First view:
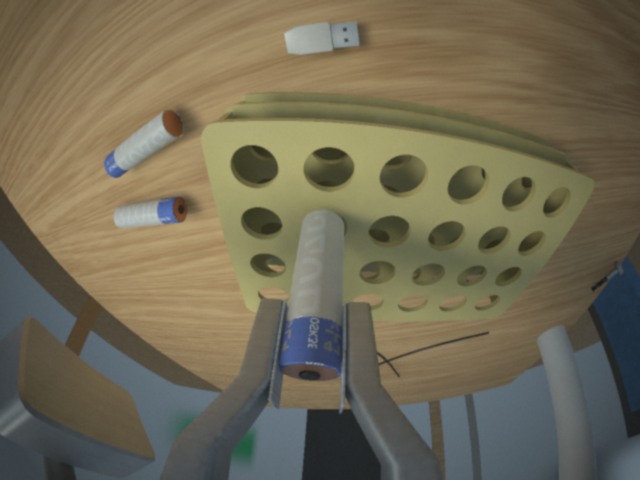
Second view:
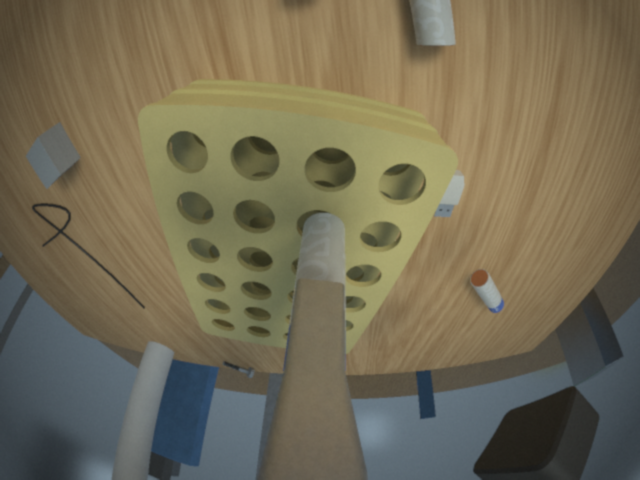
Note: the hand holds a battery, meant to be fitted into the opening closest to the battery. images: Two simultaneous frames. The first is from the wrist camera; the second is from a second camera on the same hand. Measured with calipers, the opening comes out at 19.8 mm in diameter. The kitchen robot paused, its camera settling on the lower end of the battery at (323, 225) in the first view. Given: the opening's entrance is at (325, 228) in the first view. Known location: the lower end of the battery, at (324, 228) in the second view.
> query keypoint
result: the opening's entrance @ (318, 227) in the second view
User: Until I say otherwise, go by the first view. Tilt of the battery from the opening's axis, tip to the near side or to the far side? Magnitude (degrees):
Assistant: 0°
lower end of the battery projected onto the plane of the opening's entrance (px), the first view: (323, 223)
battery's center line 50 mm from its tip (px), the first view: (313, 329)
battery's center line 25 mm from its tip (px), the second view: (321, 271)
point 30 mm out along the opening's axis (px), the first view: (322, 281)
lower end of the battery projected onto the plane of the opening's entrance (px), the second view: (324, 226)
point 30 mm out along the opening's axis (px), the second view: (313, 280)

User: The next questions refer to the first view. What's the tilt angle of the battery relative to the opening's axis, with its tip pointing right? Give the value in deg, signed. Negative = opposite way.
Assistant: 1

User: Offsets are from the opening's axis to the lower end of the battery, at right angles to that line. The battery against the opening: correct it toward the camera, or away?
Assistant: away

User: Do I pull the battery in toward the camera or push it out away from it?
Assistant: Push it out away from the camera, 2.6 mm.

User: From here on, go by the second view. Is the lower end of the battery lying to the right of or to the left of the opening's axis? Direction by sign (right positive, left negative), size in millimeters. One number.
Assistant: 2.8

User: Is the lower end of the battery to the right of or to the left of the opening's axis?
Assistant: right
